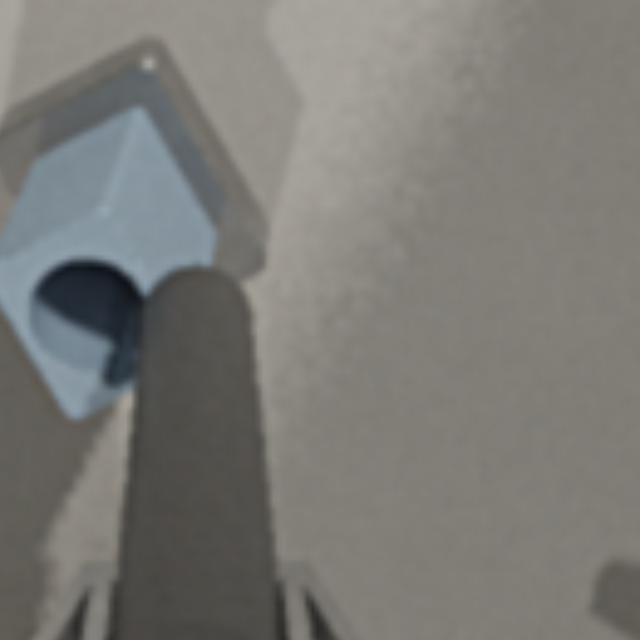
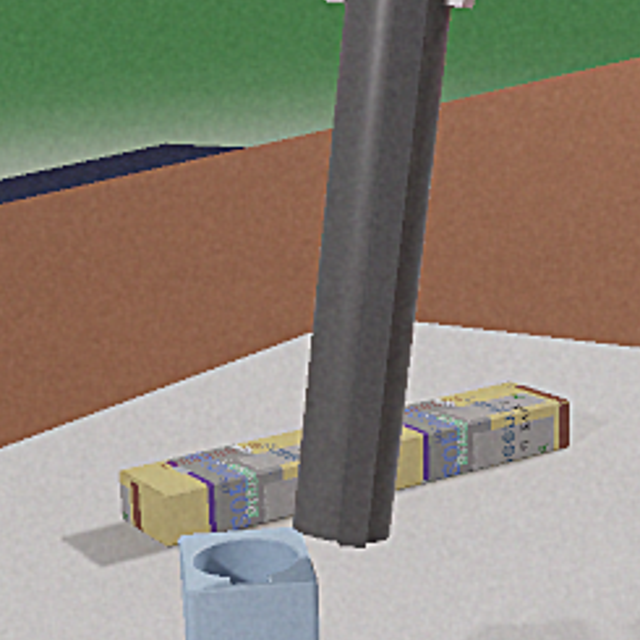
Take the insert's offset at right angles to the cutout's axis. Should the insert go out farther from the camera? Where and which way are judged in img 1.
Yes
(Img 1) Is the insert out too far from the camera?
No
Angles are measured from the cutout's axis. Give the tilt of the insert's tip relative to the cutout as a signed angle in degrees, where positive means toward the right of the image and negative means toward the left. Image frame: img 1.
-3°
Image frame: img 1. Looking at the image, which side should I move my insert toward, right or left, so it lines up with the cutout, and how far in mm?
Left, 14.5 mm
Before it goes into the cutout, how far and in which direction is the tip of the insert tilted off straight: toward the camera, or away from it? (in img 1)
10° away from the camera
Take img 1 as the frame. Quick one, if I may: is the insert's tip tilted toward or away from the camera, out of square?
Away
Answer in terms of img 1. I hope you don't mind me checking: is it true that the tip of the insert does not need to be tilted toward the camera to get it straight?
No
